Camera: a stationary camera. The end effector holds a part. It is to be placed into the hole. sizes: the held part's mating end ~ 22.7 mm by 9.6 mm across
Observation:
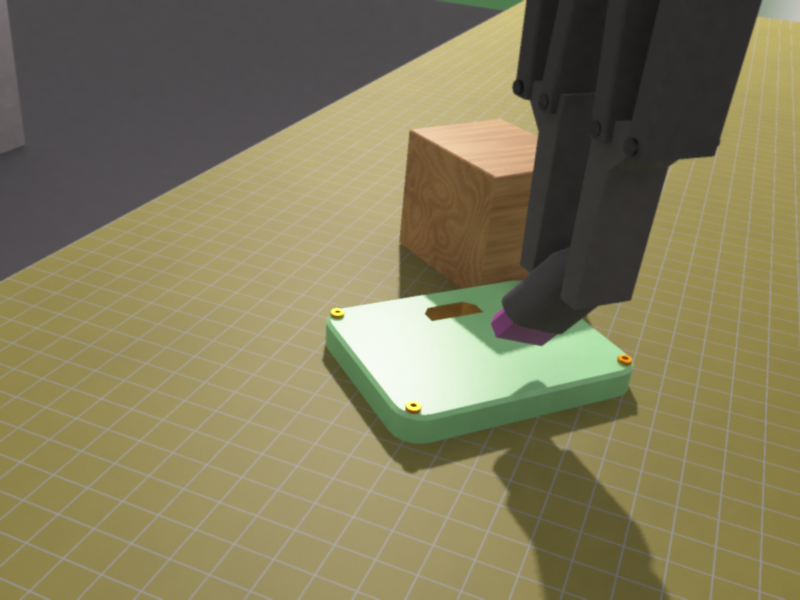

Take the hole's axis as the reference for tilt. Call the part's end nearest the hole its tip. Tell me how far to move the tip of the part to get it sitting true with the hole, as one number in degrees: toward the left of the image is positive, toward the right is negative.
-33.3°
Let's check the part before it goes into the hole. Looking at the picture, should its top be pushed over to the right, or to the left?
Left
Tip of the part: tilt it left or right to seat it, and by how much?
Right by 33.3°
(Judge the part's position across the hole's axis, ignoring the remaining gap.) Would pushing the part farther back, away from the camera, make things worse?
No
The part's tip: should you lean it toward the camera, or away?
toward
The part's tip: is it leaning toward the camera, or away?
away
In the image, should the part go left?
Yes
